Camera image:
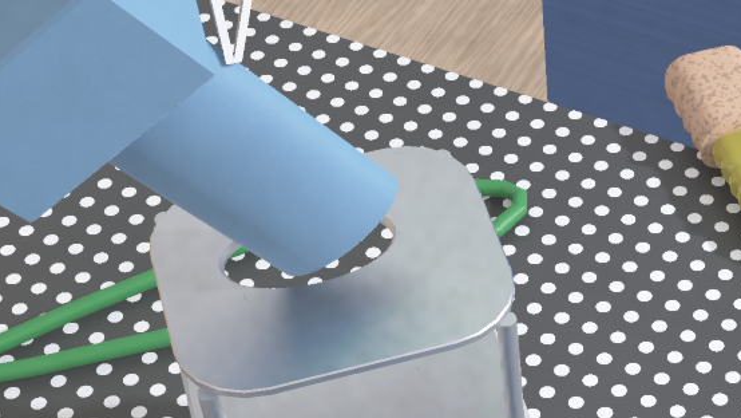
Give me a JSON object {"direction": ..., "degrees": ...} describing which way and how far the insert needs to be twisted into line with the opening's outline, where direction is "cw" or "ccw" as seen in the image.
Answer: {"direction": "ccw", "degrees": 2.3}
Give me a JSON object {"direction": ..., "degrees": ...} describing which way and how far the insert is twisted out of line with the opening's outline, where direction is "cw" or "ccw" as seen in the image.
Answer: {"direction": "cw", "degrees": 2.3}
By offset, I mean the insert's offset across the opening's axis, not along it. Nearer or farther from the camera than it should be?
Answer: nearer
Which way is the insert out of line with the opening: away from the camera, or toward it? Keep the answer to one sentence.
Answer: It is out of line toward the camera.
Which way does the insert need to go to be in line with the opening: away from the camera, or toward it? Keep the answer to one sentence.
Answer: It needs to go away from the camera.
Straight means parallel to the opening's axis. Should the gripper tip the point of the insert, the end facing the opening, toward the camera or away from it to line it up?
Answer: Toward the camera
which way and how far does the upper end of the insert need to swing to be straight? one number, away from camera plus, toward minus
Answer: +4.9°
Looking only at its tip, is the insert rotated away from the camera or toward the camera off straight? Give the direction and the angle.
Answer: Away from the camera, 4.9°
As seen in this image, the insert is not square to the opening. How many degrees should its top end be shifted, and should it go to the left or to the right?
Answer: 34.6 degrees, to the right
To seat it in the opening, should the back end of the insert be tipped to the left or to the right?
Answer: right
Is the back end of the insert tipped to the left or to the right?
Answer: left
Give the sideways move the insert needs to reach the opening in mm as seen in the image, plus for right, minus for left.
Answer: -9 mm
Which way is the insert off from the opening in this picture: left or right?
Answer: right
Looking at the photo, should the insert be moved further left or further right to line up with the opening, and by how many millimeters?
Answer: Further left, 9 mm
